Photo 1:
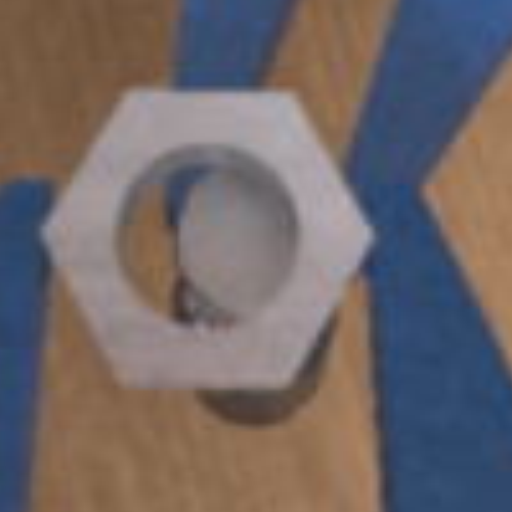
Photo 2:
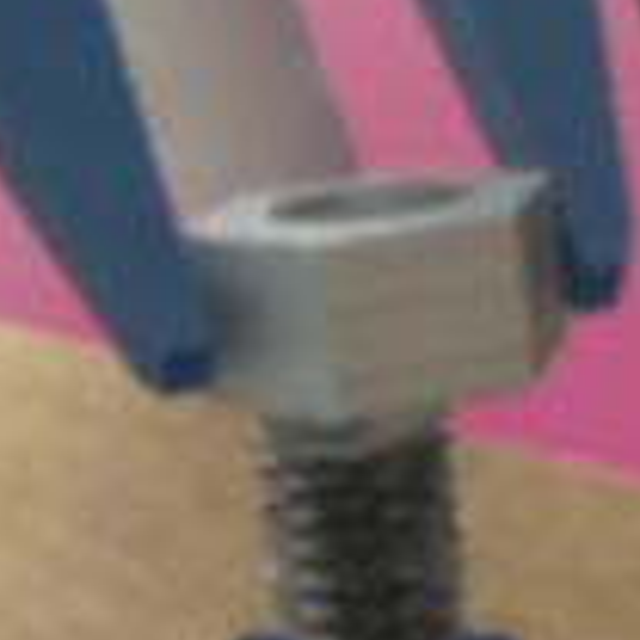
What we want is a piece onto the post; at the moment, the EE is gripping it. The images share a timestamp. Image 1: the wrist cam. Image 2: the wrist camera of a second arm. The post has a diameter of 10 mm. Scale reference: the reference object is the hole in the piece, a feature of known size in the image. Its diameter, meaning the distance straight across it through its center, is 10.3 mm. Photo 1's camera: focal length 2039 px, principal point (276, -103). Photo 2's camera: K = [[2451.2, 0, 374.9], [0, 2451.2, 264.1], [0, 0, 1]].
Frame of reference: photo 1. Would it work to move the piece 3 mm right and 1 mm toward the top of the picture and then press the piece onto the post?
Not yet. Tilt the piece's rear end 2 degrees toward the top of the picture, pivoting on its leading end. Then make that move, and slide it straight on.
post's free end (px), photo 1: (253, 236)
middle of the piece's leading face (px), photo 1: (209, 250)
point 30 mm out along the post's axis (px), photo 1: (251, 141)
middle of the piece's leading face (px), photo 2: (391, 374)
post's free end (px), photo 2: (348, 413)
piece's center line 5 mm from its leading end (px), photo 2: (378, 273)
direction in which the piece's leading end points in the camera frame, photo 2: [0.12, 0.97, 0.19]
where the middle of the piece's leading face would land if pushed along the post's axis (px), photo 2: (393, 398)
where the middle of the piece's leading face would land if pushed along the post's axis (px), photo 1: (210, 253)
